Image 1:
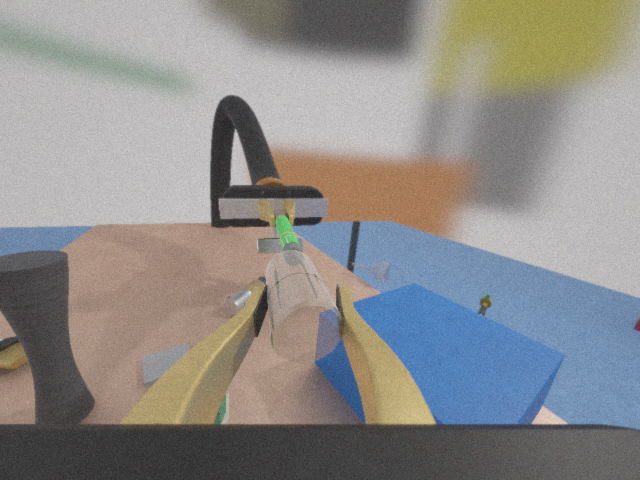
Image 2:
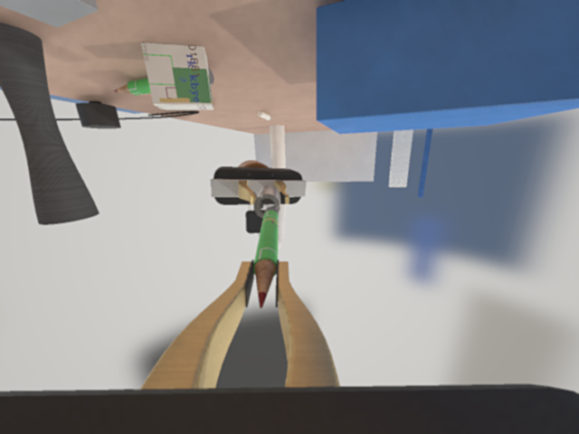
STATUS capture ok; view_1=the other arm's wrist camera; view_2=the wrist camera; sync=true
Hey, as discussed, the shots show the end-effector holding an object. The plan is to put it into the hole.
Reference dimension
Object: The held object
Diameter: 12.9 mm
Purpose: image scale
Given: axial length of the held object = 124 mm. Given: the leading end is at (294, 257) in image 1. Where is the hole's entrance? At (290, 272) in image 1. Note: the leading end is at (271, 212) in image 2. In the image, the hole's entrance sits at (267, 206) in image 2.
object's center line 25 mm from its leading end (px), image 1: (290, 244)
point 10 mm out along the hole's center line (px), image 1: (287, 265)
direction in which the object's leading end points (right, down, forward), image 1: [0.23, 0.31, -0.92]
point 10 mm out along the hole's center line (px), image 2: (266, 209)
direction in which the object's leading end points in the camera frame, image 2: [-0.05, -0.32, 0.95]
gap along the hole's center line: 20.3 mm
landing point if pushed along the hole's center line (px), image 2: (272, 207)
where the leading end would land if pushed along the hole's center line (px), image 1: (299, 270)
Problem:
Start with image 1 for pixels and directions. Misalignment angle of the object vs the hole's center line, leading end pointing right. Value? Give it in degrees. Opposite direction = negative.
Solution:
-1
